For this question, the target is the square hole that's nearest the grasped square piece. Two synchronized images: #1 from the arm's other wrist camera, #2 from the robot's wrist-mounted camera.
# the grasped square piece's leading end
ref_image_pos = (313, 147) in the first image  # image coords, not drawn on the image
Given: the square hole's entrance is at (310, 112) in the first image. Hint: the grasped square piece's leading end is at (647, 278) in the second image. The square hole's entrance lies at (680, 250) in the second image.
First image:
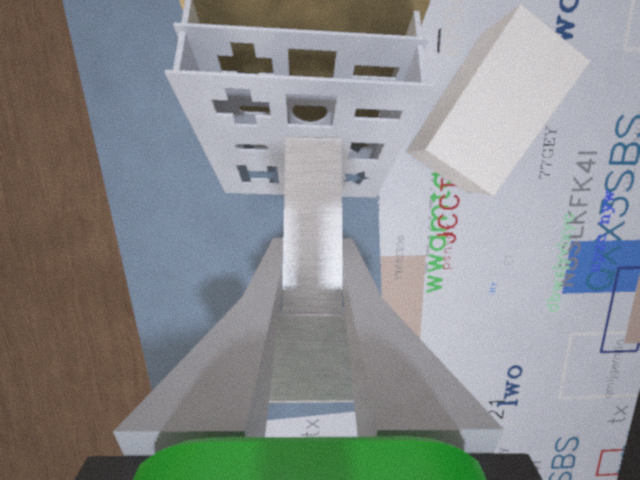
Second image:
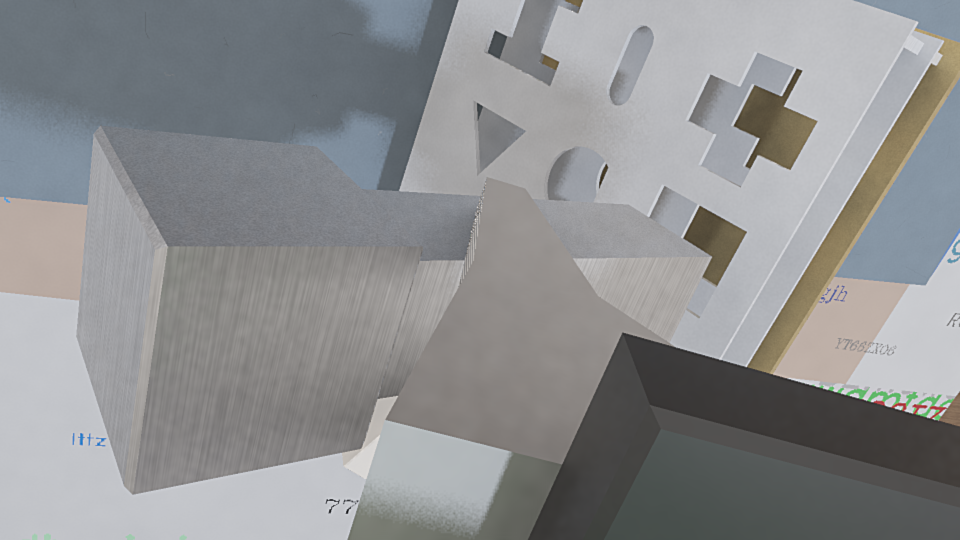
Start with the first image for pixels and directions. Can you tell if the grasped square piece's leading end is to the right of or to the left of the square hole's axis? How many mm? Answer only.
right, 1.8 mm

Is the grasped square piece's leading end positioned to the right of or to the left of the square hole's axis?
right

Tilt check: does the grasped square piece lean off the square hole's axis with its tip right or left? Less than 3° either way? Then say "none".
none

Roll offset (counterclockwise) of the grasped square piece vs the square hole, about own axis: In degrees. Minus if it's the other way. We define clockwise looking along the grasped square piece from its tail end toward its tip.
2

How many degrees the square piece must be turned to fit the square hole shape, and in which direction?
2° clockwise

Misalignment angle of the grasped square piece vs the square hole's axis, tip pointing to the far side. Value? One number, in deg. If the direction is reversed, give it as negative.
-10

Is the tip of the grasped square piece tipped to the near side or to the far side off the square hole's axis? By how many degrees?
near side, 10°

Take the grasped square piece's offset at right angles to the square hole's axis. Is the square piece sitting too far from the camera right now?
No
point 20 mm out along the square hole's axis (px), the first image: (310, 142)
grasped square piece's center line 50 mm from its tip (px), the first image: (312, 241)
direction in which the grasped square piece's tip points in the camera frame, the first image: [0.00, -0.99, 0.13]
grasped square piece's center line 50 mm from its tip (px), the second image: (494, 284)
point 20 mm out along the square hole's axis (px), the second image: (645, 257)
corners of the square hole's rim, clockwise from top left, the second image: (661, 184), (747, 231), (699, 318), (621, 267)
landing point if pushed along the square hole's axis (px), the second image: (696, 267)
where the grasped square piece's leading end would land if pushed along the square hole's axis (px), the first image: (314, 104)
